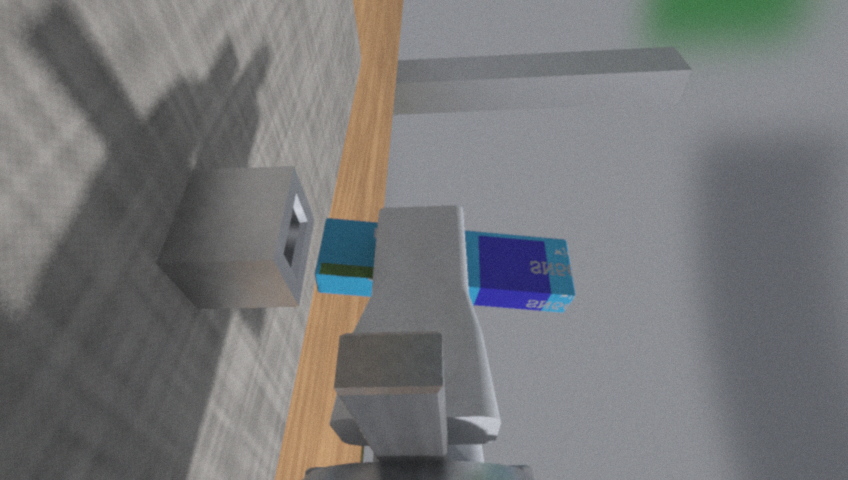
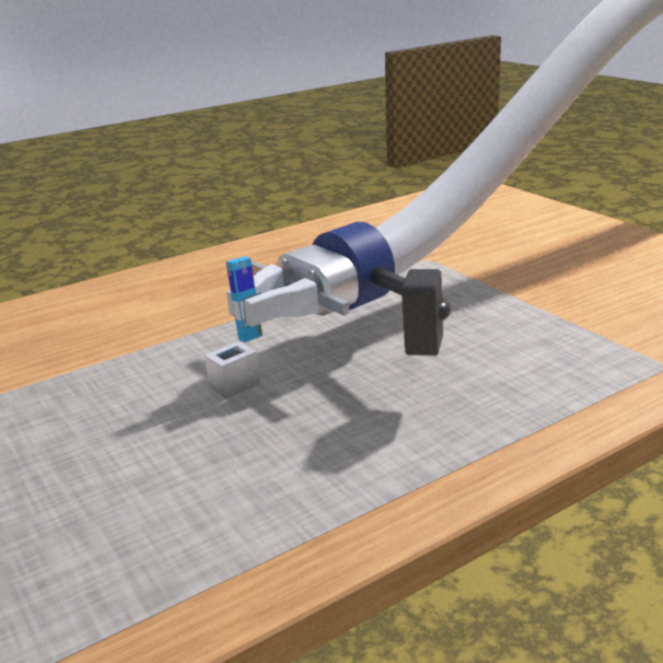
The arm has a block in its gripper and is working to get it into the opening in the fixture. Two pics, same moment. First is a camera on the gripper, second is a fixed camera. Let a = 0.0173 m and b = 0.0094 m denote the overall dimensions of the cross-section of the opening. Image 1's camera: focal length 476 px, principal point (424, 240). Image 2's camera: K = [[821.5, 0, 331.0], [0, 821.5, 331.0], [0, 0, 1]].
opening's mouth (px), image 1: (296, 236)
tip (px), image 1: (321, 254)
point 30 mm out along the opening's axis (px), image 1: (403, 232)
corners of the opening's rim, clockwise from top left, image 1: (296, 202), (305, 222), (296, 271), (286, 252)
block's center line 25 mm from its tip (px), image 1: (422, 263)
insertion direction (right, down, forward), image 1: [-1.00, 0.03, 0.04]
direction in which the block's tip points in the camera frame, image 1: [-0.99, -0.09, -0.06]
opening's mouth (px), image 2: (230, 353)
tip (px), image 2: (250, 338)
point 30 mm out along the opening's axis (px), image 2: (226, 317)
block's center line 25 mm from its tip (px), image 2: (245, 307)
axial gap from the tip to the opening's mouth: 11 mm
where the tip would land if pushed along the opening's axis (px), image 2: (252, 351)
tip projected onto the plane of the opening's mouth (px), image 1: (277, 256)
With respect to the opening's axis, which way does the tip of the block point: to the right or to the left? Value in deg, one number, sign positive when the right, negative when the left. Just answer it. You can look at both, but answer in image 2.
3
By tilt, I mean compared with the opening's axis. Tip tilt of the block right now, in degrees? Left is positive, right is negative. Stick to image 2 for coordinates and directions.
-3°
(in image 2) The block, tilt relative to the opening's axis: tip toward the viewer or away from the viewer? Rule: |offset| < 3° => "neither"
toward
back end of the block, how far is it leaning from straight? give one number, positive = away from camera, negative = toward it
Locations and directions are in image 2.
+9°
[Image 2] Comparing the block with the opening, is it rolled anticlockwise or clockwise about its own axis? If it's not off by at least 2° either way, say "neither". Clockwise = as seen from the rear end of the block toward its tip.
neither
